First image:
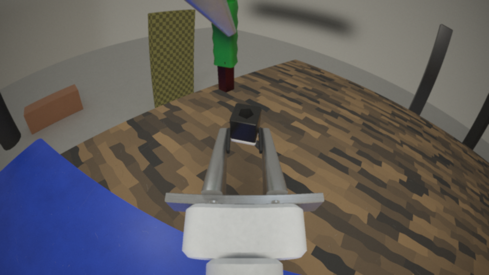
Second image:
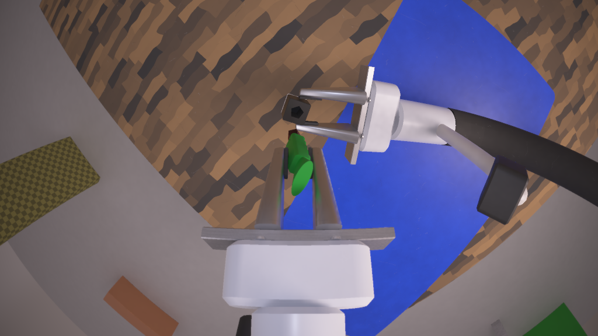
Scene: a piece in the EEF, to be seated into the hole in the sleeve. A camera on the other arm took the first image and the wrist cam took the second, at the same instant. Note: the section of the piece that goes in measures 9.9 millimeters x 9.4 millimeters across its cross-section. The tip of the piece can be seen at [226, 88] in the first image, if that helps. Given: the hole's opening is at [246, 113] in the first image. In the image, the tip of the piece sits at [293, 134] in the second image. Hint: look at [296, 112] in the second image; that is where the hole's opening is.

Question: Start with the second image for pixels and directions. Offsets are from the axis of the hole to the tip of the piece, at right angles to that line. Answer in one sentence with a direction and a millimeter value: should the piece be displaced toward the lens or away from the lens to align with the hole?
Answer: It should be displaced 10.0 mm toward the lens.
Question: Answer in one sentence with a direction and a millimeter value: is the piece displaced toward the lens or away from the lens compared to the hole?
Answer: It is displaced 10.0 mm away from the lens.
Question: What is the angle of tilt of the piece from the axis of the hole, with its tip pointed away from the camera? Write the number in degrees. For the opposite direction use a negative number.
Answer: 2
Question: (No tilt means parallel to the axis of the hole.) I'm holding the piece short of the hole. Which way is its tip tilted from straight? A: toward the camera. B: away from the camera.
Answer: B
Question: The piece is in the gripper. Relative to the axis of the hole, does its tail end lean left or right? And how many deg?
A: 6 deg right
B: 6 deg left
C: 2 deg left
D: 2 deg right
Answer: C
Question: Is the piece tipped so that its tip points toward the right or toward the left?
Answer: Its tip points toward the right.
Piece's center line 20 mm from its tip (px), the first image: [225, 60]
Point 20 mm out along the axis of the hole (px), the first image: [246, 90]
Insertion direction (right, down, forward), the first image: [-0.01, 0.63, 0.78]
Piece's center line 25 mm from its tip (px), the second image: [295, 146]
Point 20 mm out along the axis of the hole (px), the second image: [299, 118]
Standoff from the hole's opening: 19.6 mm
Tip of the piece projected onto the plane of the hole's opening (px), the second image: [291, 126]
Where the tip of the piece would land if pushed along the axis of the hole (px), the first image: [228, 110]
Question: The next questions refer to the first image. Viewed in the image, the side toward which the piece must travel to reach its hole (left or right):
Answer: Right
